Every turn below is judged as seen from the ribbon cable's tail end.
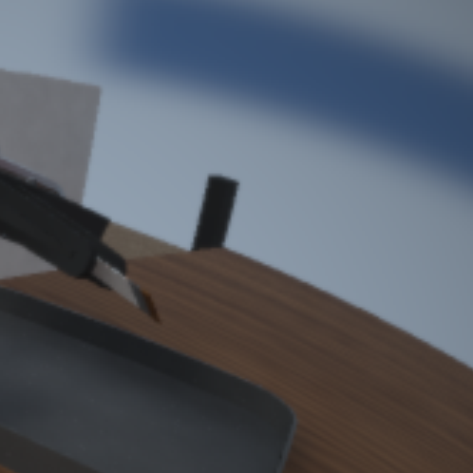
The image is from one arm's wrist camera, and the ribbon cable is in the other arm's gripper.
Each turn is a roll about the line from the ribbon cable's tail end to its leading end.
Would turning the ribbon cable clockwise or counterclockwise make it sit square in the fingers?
clockwise

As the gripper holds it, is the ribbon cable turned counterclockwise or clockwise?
counterclockwise
